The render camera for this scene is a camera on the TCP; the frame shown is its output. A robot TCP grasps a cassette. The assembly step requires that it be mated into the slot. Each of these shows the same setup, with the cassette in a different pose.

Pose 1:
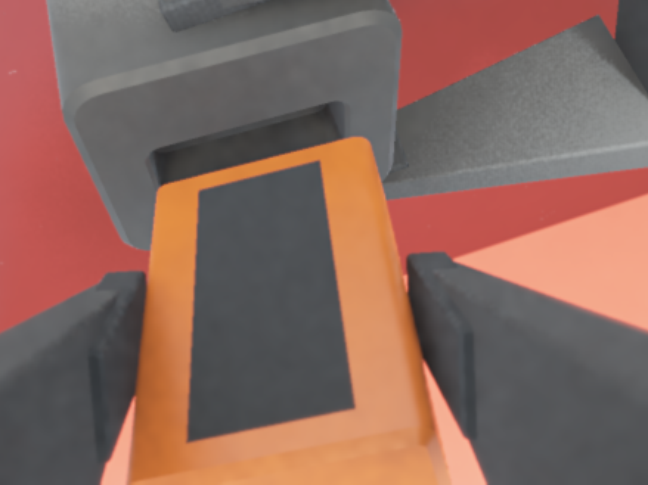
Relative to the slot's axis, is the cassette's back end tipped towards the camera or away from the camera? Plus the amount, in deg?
Towards, 17 degrees

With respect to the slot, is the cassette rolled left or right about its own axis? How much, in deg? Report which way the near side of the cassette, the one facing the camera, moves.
Left, 9 degrees

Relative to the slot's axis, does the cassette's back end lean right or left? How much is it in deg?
Left, 10 degrees

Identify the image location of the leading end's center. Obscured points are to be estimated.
[271, 191]

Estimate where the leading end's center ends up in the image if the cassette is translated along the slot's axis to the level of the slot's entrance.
[250, 127]

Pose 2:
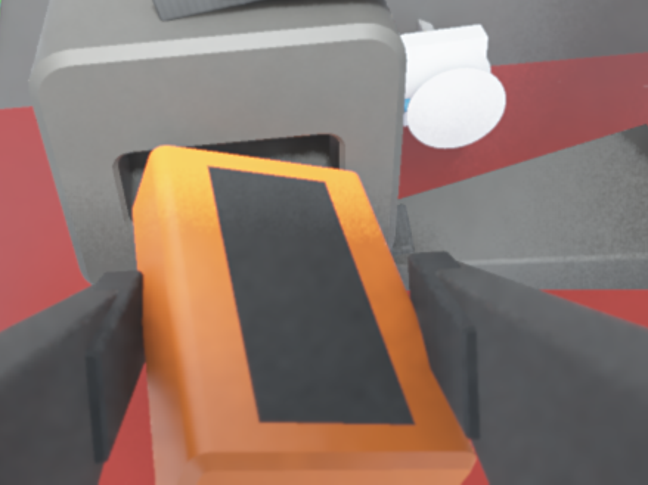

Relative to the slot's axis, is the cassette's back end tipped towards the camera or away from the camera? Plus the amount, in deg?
Away, 1 degree

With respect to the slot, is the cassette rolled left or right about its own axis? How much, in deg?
Right, 22 degrees

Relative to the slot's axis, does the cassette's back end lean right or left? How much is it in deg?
Right, 6 degrees

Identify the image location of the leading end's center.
[246, 190]

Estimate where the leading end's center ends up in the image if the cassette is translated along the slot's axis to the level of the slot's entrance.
[246, 183]

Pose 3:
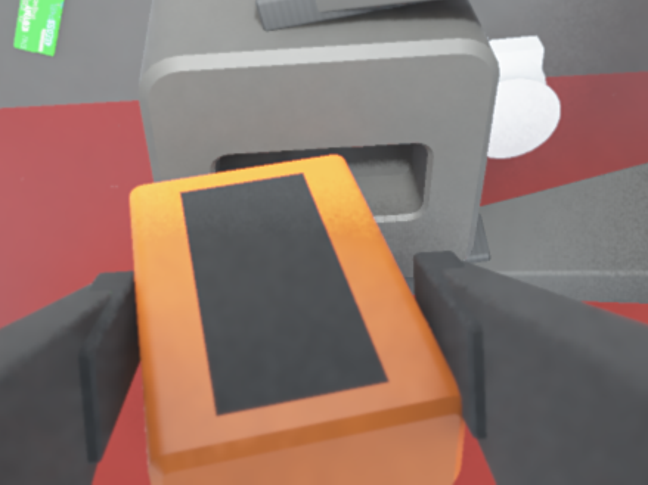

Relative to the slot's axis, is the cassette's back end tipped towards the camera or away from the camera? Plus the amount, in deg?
Towards, 6 degrees

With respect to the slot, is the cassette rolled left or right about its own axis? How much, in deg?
0 degrees

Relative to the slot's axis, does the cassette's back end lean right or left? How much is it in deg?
Right, 9 degrees

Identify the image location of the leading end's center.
[241, 204]

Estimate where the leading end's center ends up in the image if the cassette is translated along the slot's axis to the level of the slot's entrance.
[240, 185]

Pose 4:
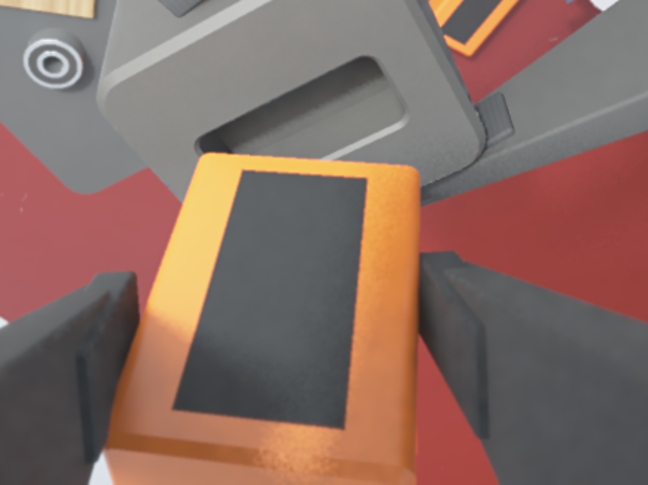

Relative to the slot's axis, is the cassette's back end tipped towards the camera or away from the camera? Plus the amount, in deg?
Towards, 2 degrees

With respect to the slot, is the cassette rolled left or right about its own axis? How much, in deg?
Right, 28 degrees

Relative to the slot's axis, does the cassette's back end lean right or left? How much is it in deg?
Left, 12 degrees

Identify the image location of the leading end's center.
[308, 191]

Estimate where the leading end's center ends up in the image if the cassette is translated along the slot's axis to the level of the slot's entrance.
[301, 131]

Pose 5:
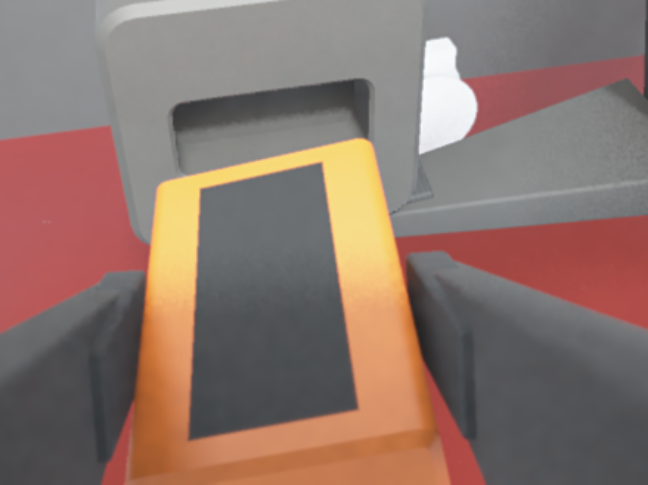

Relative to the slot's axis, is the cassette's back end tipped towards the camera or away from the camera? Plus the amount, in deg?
Away, 1 degree

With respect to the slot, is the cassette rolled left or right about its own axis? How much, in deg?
Left, 12 degrees

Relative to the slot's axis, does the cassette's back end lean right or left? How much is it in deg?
Left, 8 degrees

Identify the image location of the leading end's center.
[271, 191]

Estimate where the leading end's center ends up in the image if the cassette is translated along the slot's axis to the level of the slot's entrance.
[255, 134]

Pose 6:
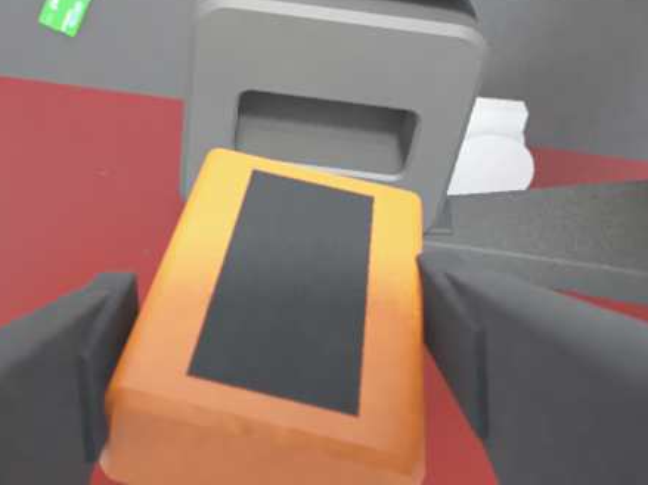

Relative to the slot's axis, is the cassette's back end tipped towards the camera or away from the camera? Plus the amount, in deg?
Towards, 4 degrees

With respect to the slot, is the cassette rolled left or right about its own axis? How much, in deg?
Right, 2 degrees

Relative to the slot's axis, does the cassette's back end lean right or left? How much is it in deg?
Left, 6 degrees

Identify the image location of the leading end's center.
[307, 204]

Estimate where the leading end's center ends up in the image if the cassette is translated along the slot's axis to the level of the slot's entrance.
[309, 107]
